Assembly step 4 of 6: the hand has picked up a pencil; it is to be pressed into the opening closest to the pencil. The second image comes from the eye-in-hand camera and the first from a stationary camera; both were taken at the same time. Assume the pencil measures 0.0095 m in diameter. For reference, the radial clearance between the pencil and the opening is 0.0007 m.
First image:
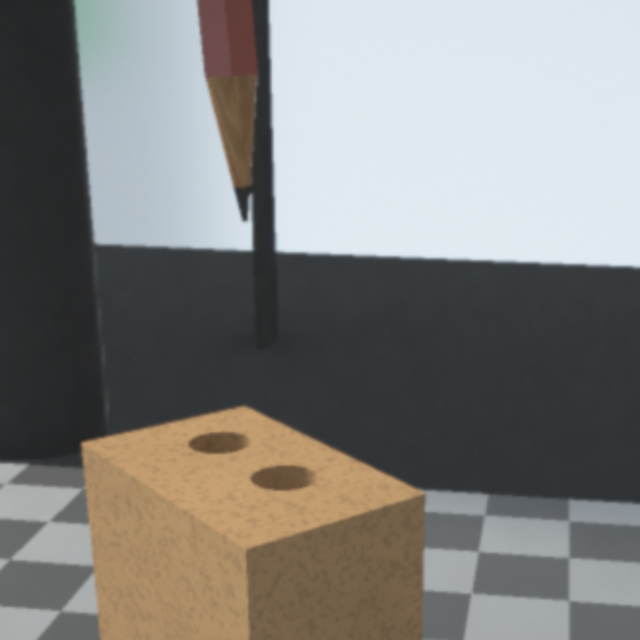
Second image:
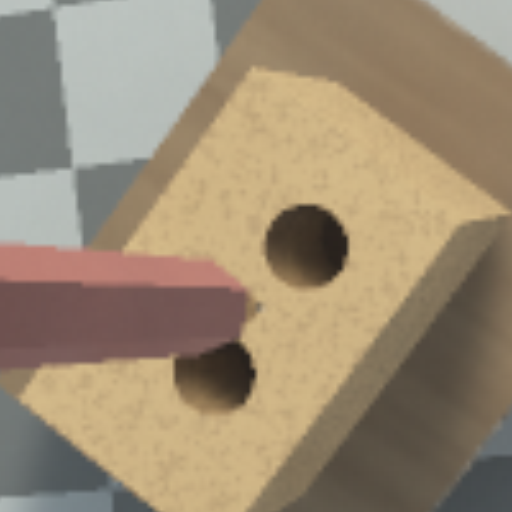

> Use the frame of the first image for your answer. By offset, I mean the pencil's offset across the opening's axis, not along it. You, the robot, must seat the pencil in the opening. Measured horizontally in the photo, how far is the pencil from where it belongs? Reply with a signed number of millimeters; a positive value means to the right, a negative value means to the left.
+5.8 mm
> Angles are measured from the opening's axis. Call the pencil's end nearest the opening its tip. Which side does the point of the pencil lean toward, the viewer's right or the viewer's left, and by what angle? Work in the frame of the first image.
The viewer's right, 3°
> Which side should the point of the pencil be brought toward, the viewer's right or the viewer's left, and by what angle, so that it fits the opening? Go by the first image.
The viewer's left, 3°
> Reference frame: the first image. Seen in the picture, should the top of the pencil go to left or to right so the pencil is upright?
right
